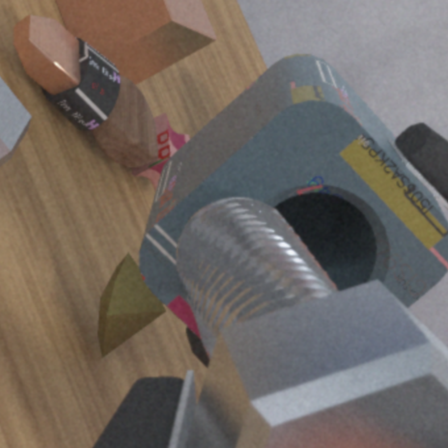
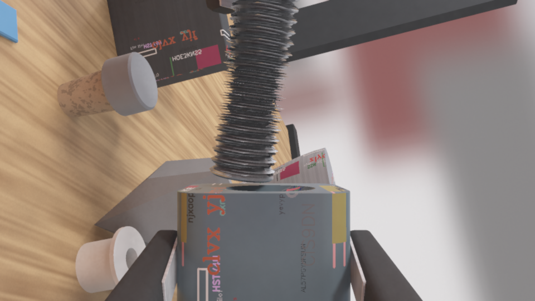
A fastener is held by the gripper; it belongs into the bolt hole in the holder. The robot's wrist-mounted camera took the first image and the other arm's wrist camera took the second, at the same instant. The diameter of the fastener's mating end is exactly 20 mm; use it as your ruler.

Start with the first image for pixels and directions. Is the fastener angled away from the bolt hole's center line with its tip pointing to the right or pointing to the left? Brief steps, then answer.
Tip at [234, 252]
50 mm back along its center line: [308, 387]
If it were straight, that would be at [229, 394]
The difference has a component of 79.1 px to the right
At about 8.35 px/mm, that's 79.1 / 8.35 = 9.5 mm
Its tail end leans asin(9.5 / 50) = 11° that way, so its tip points to the left
Answer: Left

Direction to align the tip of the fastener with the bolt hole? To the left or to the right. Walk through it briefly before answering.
Tip at [234, 252], bolt hole at [315, 256]
Gap along the axis ≈ 2.9 mm
Pushed straight in, it lands at [234, 246]
Its miss has a component of 79.5 px to the left
Scale that way ≈ 6.04 px/mm
Offset = 79.5 / 6.04 = 13.2 mm
Answer: Right

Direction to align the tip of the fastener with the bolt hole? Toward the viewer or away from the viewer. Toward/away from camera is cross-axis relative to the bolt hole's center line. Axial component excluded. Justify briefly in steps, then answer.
The first image: tip at [234, 252], bolt hole at [315, 256]
The second image: tip at [241, 175], bolt hole at [270, 187]
Let g be the gap along the axis, d the offset away from the first image's camera, and s the offset to the right in the first image
s ≈ -13.2 mm
In the first image it looks -2.9 mm out along the axis: 0.35 g + 0.93 d + 0.1 s = -2.9
In the second image it looks 3.6 mm out along the axis: 1.0 g - 0.06 d - 0.04 s = 3.6
Solving: g = 2.9 mm, d = -2.8 mm
Answer: Away

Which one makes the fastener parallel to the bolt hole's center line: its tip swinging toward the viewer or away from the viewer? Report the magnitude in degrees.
1 degree away

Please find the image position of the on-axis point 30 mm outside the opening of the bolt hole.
[327, 329]

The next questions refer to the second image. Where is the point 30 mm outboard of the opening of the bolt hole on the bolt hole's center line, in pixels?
[270, 80]

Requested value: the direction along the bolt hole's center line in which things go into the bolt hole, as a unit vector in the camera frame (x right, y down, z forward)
[0.00, 1.00, -0.02]

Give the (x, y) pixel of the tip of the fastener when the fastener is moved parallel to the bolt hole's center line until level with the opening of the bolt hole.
[241, 185]

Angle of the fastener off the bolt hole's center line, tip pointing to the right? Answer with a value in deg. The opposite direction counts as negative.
-8

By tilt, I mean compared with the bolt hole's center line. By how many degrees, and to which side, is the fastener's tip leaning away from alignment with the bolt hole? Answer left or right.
8 degrees, left

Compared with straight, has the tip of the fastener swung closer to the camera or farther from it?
farther

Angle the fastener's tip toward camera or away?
toward

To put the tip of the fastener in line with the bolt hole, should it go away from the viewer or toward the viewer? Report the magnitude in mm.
10.6 mm toward

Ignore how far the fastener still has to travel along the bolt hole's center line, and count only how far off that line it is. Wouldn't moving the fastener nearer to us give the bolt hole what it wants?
Yes
